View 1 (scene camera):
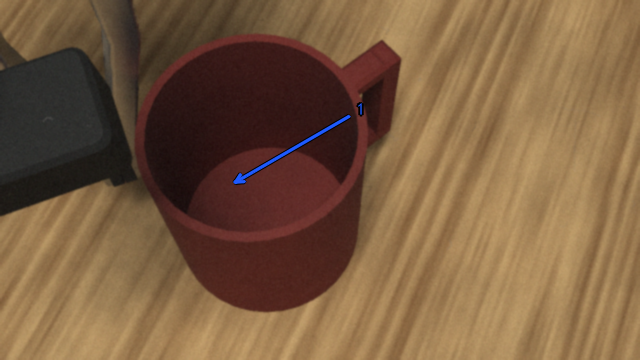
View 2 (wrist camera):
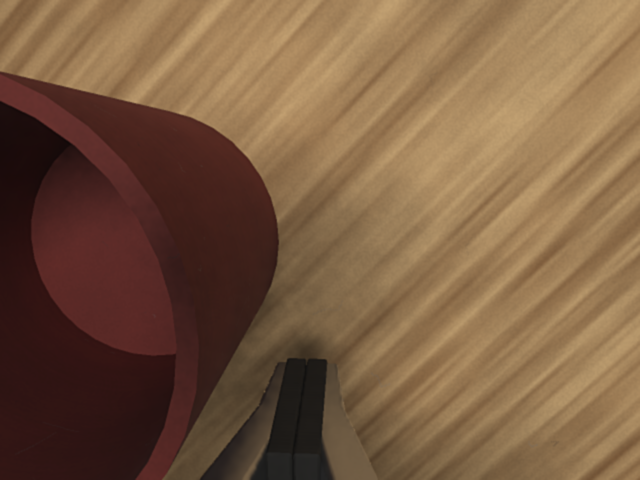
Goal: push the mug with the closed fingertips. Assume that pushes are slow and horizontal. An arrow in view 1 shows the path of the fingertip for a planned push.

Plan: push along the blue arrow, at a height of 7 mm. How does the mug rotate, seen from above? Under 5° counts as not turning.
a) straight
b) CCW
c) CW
b

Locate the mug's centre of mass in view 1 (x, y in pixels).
[273, 183]
